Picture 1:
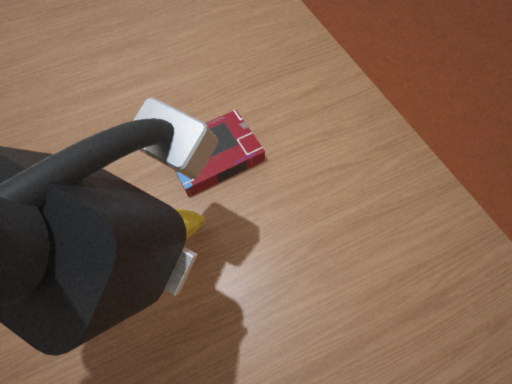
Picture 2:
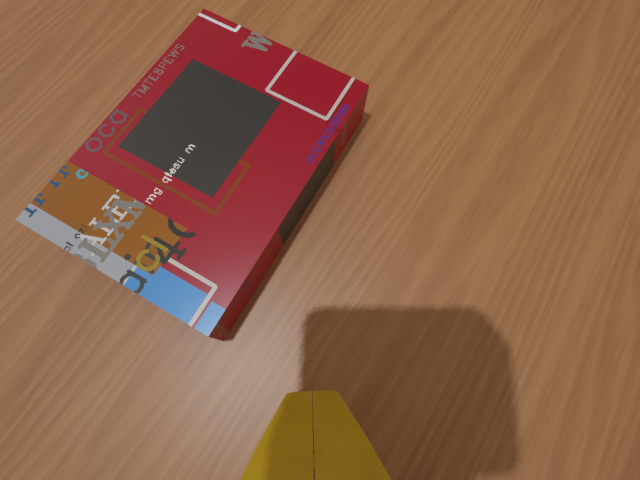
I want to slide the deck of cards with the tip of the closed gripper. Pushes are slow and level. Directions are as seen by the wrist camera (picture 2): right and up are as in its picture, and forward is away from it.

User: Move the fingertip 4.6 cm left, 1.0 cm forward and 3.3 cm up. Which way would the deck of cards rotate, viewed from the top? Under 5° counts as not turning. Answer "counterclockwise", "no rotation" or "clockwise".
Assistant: clockwise

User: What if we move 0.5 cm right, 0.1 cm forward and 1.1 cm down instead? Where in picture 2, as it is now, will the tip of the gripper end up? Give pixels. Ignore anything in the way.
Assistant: (335, 443)

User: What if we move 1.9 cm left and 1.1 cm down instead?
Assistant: (232, 446)
